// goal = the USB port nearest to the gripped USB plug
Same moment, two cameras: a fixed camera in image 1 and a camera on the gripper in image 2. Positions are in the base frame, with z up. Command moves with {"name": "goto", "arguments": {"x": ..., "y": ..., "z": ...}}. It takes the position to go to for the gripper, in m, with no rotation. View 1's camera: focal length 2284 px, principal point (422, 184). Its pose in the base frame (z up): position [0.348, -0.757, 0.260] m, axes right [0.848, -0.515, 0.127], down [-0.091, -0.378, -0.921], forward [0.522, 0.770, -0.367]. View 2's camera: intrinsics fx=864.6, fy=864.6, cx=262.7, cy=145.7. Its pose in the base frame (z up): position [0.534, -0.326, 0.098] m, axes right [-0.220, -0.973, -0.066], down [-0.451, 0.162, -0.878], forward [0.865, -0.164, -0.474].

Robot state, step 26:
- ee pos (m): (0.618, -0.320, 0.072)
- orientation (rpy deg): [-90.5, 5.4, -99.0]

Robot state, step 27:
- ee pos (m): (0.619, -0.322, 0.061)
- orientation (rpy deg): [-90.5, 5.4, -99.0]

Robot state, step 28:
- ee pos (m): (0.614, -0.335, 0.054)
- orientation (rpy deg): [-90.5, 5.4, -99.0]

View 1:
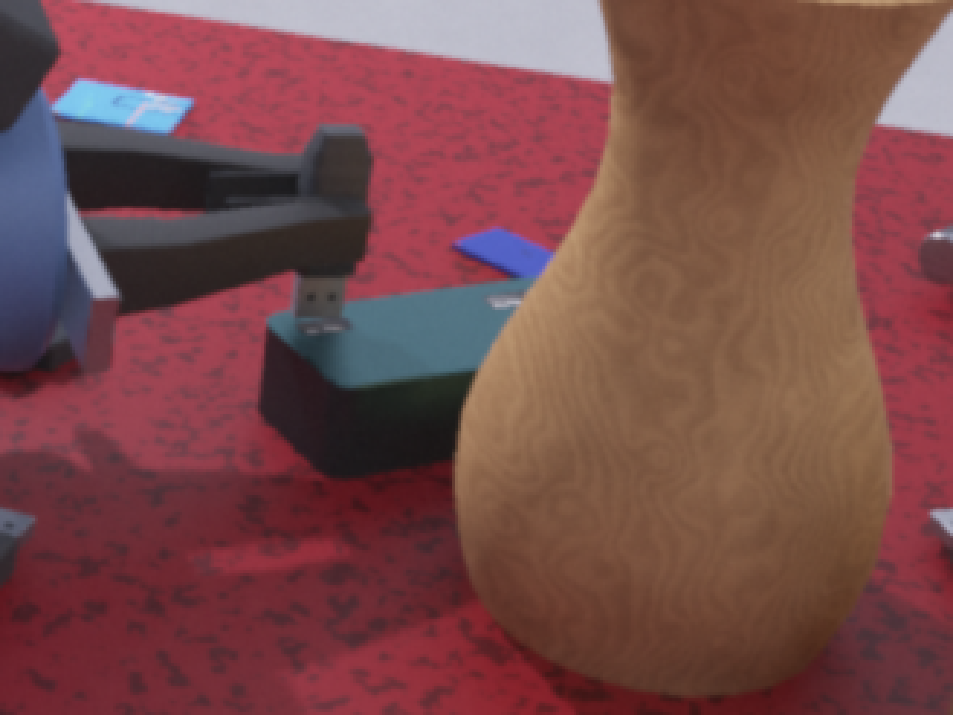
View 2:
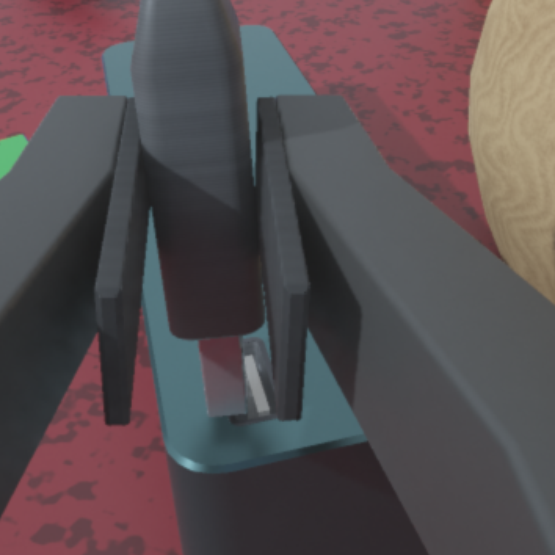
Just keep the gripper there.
{"name": "goto", "arguments": {"x": 0.614, "y": -0.335, "z": 0.054}}
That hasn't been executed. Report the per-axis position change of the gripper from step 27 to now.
(-0.005, -0.013, -0.007)
